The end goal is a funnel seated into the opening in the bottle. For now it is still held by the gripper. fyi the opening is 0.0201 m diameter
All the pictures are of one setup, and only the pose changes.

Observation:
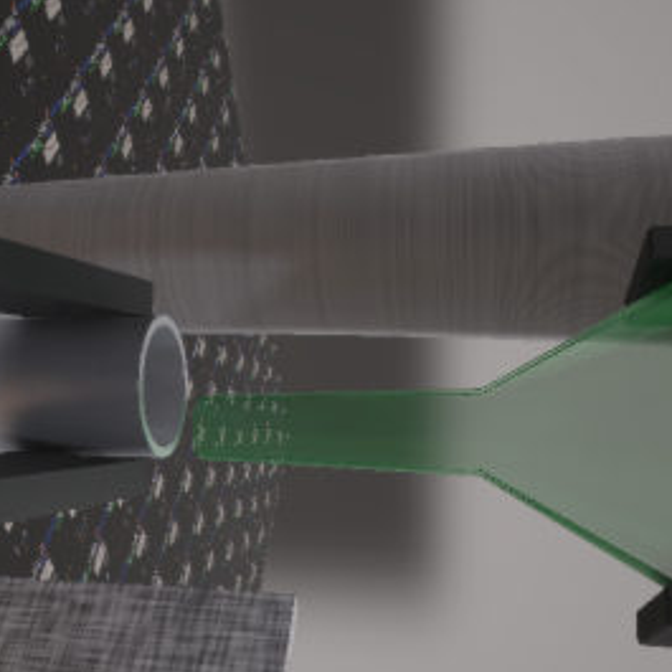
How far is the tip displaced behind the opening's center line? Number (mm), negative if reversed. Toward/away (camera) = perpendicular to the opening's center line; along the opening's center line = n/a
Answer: 15
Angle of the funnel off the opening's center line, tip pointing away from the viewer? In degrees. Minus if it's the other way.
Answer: 0
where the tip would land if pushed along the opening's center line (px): (192, 426)
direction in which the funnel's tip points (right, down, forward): [-0.96, -0.02, 0.29]

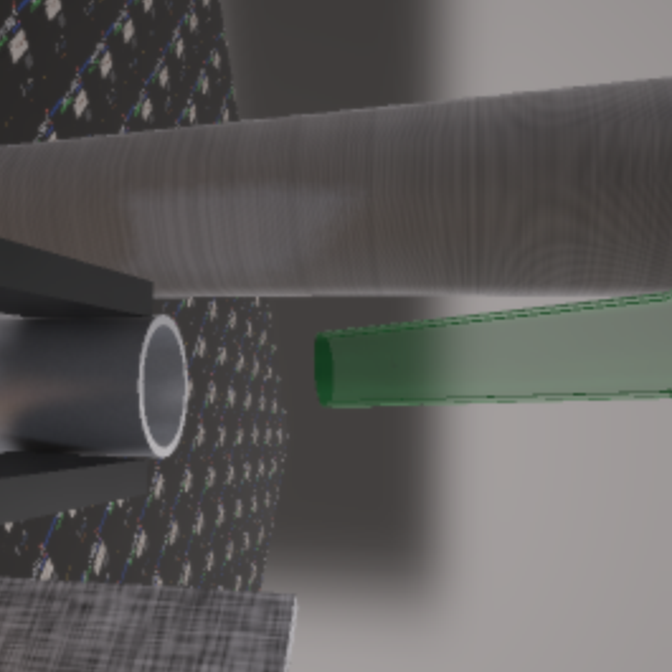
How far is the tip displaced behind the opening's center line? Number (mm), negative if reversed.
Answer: -2
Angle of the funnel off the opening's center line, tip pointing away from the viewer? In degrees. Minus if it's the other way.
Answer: 2
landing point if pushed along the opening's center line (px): (160, 370)
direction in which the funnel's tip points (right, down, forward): [-0.95, 0.05, 0.32]

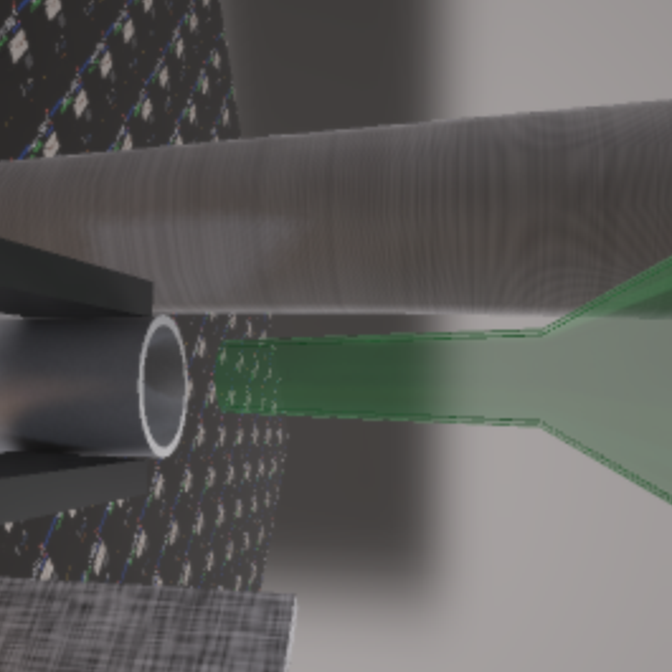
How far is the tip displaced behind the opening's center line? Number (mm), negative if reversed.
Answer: 0
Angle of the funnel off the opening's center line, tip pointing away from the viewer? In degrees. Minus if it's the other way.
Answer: 0
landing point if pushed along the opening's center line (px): (166, 376)
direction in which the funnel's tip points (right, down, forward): [-0.96, -0.02, 0.29]
